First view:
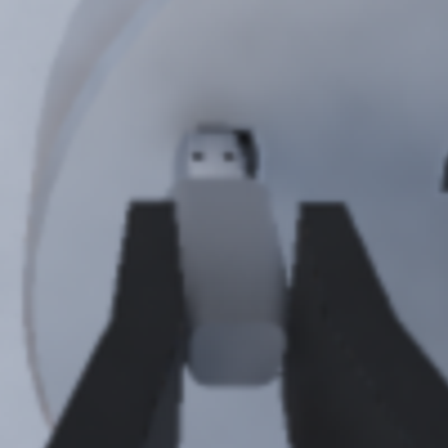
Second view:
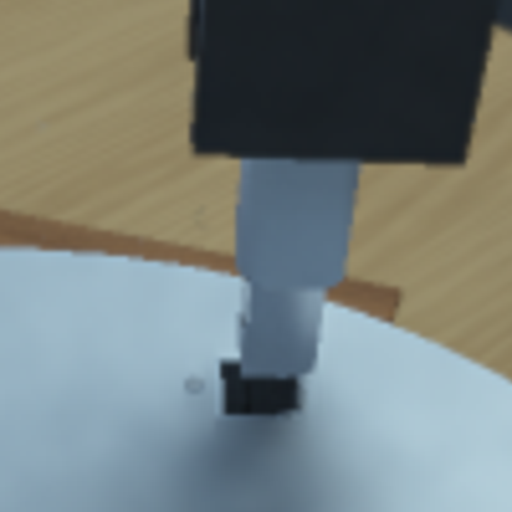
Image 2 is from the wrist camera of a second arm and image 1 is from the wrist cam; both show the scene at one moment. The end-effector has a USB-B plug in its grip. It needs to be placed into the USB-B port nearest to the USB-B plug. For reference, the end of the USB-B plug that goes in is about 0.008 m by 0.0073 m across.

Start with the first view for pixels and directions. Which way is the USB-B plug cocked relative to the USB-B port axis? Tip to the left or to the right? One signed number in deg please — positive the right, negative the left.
-2

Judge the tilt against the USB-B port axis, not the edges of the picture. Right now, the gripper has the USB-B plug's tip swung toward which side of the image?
Left

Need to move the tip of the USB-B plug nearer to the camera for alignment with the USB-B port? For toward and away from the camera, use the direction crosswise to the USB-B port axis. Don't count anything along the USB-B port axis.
no

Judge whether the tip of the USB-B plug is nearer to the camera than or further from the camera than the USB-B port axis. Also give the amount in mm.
nearer, 1.7 mm

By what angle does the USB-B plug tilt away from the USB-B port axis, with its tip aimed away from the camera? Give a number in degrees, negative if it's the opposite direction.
0
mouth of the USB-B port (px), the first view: (224, 157)
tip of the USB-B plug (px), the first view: (207, 159)
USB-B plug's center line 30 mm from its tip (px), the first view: (230, 312)
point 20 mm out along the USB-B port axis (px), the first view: (234, 253)
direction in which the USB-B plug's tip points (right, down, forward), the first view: [-0.01, -0.62, 0.78]
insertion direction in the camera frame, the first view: [0.02, -0.63, 0.78]
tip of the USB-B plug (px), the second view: (275, 353)
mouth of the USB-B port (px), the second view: (260, 388)
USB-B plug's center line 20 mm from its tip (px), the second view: (297, 186)
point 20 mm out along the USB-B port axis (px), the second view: (277, 220)
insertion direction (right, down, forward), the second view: [-0.03, 0.79, 0.61]
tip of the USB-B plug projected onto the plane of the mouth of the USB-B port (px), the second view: (273, 375)
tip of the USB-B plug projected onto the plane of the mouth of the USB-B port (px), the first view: (206, 146)

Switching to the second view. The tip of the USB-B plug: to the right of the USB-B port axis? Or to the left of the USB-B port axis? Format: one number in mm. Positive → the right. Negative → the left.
1.2

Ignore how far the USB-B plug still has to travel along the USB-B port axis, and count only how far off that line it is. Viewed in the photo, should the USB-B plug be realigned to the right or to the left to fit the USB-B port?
Left

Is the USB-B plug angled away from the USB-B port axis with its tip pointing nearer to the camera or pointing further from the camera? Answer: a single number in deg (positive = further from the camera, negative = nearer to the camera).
2
